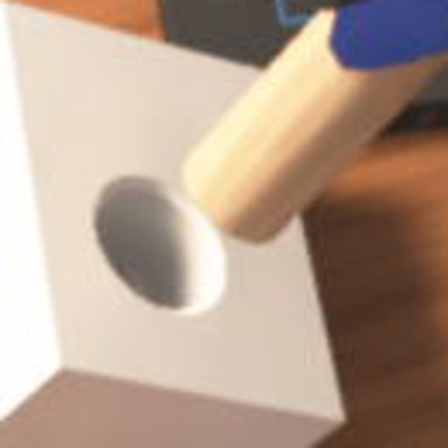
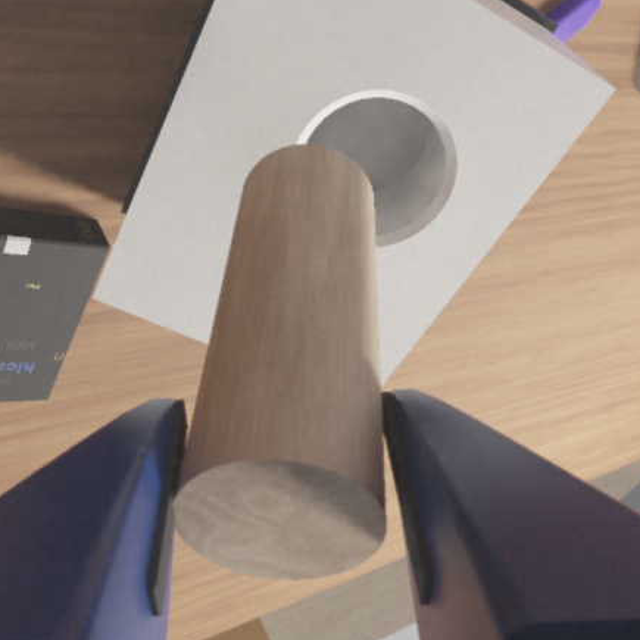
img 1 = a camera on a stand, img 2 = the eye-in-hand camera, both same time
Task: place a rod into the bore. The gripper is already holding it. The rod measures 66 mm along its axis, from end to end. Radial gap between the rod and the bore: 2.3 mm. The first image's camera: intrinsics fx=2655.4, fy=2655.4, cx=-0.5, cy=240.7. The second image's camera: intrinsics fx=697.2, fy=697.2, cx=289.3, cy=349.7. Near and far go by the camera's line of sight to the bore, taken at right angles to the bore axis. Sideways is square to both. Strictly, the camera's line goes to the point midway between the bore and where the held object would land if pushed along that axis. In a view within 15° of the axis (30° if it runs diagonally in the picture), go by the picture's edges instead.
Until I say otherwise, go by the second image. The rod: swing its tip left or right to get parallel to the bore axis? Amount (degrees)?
4° left
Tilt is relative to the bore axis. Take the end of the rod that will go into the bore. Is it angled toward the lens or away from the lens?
Toward the lens
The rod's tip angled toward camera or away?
toward
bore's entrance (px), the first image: (159, 243)
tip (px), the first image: (233, 196)
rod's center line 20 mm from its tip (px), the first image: (291, 134)
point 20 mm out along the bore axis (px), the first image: (217, 192)
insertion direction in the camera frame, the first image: [-0.53, 0.50, 0.69]
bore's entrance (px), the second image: (373, 174)
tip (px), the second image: (307, 205)
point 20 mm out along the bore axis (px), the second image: (383, 223)
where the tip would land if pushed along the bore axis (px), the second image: (306, 177)
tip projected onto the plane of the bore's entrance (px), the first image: (198, 226)
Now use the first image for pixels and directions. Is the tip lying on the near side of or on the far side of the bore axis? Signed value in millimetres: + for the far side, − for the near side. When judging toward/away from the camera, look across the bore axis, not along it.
12.6
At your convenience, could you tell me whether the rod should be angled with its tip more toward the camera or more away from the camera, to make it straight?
Away
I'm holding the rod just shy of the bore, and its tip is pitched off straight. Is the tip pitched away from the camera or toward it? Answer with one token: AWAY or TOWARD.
TOWARD
